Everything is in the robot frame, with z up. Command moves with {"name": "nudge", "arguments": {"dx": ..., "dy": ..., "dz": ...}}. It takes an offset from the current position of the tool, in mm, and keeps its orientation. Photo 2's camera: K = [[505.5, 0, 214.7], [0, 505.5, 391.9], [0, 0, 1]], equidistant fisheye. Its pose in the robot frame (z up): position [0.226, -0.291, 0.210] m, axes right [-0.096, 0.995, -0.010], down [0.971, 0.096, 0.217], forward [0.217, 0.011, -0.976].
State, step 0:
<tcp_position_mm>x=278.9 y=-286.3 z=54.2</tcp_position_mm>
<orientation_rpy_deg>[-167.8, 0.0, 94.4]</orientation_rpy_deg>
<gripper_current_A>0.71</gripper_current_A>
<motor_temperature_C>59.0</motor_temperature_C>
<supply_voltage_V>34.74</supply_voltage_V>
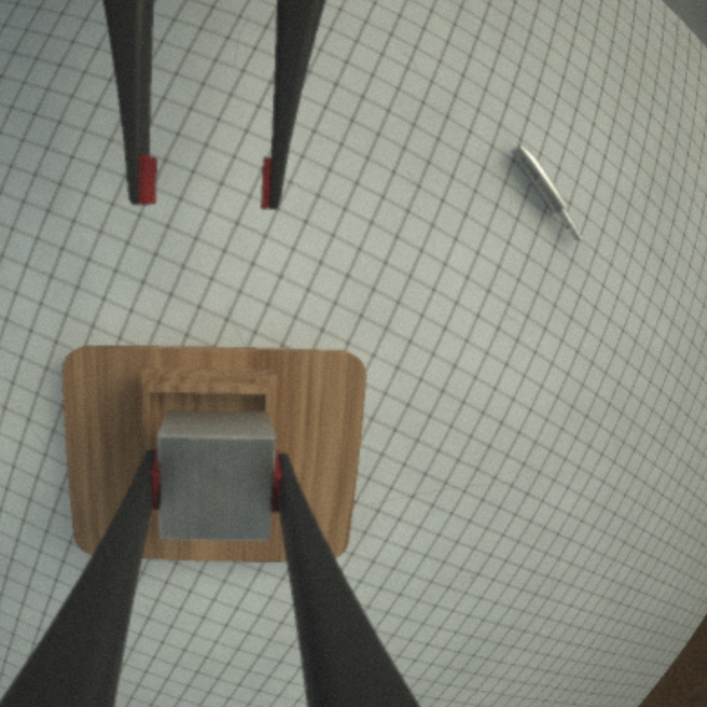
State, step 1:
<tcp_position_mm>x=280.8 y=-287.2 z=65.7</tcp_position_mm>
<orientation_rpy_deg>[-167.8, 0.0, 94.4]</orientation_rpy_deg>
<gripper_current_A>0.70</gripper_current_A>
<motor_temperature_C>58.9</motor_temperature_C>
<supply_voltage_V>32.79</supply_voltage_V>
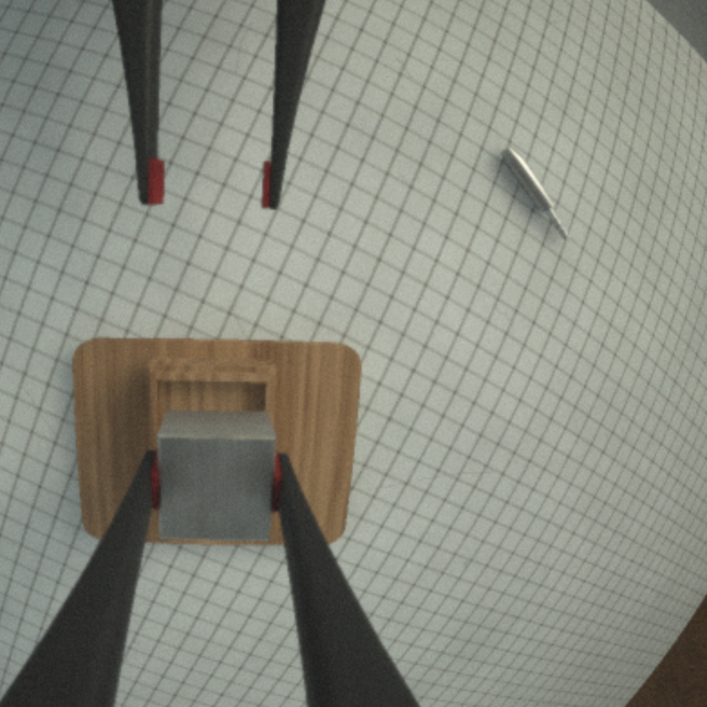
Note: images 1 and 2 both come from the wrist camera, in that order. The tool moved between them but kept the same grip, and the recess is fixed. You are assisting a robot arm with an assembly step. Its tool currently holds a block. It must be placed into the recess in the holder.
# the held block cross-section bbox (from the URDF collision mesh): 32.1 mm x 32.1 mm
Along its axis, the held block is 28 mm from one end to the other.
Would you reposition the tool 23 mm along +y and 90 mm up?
{"name": "nudge", "arguments": {"dx": 0.0, "dy": 23.0, "dz": 90.0}}

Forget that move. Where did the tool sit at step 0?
x=278.9 y=-286.3 z=54.2
